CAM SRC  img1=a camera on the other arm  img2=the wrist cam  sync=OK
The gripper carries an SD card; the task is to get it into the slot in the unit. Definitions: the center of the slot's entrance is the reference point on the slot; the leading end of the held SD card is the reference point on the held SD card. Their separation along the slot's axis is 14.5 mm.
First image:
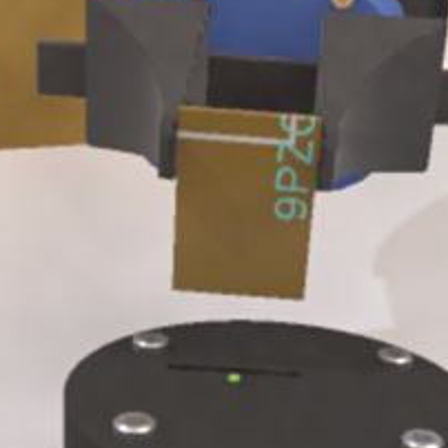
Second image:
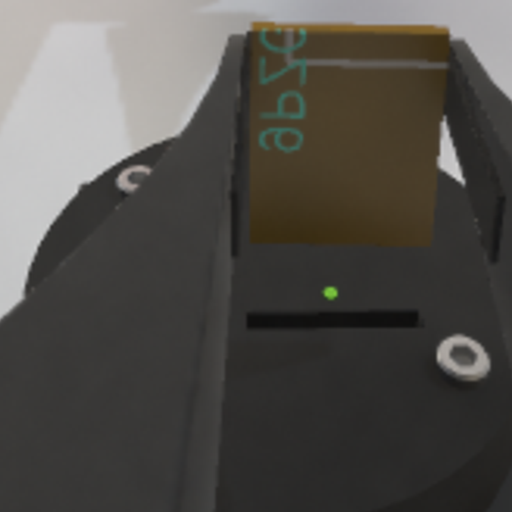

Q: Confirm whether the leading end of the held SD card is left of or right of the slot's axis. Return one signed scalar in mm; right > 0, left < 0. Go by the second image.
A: 0.4
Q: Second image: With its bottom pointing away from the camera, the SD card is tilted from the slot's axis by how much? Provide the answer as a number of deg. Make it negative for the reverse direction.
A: 0
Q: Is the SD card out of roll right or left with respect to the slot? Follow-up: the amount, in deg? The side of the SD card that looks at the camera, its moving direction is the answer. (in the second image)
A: Left, 3°
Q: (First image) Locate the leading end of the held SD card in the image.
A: (238, 294)
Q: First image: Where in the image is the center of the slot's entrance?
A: (234, 369)
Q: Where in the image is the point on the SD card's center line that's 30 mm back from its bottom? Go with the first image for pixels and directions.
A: (249, 124)
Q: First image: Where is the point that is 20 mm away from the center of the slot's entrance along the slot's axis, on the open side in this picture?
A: (241, 266)
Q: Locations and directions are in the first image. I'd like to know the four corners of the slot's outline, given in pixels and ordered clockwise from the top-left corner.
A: (169, 363), (299, 371), (300, 376), (168, 368)
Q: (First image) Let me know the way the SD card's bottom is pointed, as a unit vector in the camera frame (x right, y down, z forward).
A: [-0.07, 0.88, 0.47]
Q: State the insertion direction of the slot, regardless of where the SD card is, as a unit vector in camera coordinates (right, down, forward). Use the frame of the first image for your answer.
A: [-0.07, 0.88, 0.47]
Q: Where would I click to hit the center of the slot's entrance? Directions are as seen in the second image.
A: (333, 319)
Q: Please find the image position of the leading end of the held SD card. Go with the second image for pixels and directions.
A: (339, 240)
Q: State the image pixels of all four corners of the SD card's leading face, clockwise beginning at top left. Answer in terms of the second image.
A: (250, 232), (428, 236), (430, 248), (250, 243)
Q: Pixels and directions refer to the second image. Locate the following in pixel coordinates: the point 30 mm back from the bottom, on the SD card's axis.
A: (349, 42)
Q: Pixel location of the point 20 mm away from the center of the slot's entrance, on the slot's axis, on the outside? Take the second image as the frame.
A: (338, 202)
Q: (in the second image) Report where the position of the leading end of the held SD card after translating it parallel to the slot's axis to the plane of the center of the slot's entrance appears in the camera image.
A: (335, 324)
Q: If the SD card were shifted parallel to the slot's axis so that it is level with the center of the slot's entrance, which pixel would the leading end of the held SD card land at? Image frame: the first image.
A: (233, 367)
